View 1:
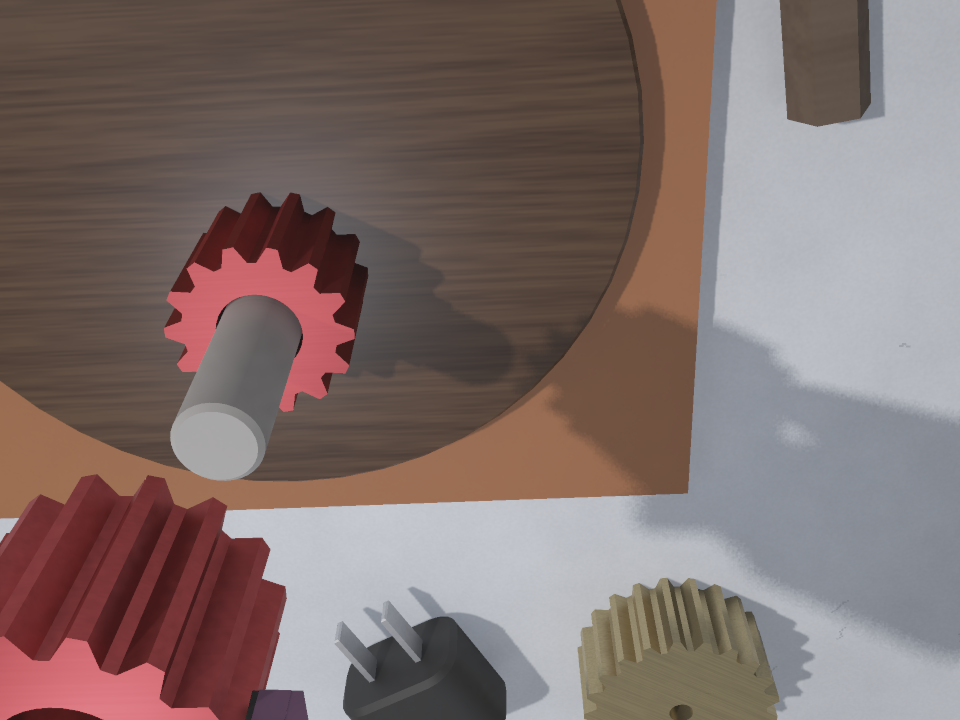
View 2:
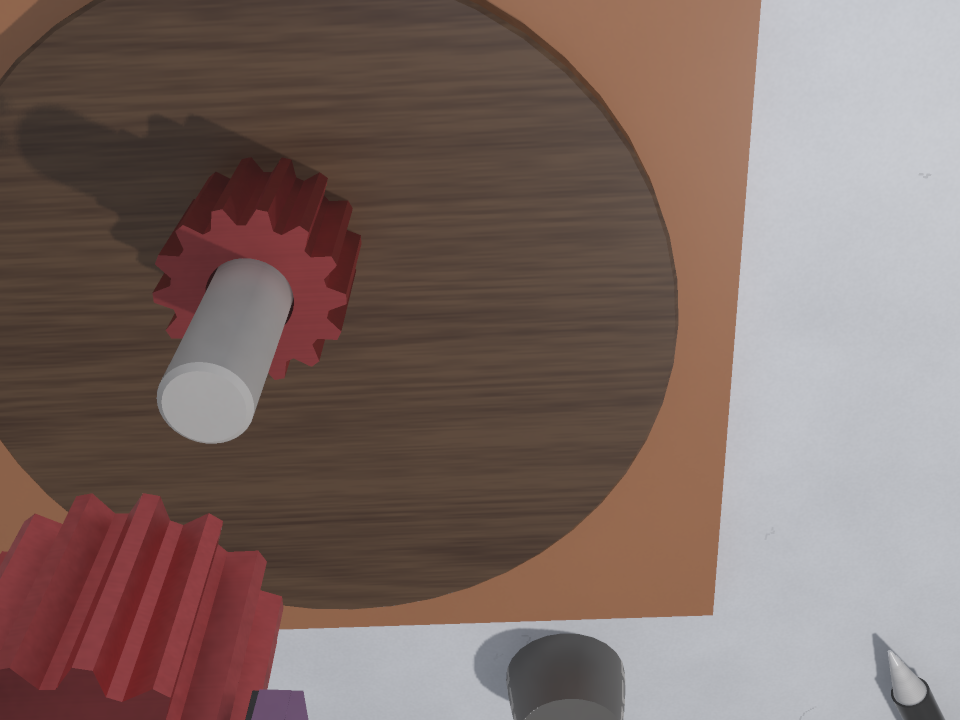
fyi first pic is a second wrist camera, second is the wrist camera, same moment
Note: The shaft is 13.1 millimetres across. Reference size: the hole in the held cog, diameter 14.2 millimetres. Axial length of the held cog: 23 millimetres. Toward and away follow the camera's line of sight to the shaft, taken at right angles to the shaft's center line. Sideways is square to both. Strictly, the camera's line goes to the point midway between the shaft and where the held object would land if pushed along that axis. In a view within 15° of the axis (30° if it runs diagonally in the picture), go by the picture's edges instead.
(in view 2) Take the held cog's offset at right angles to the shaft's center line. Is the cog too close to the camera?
No.

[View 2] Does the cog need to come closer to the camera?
Yes.

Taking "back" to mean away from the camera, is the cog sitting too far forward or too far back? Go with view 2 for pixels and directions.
too far back

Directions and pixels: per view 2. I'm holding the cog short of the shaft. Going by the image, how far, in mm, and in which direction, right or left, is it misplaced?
1.9 mm, right
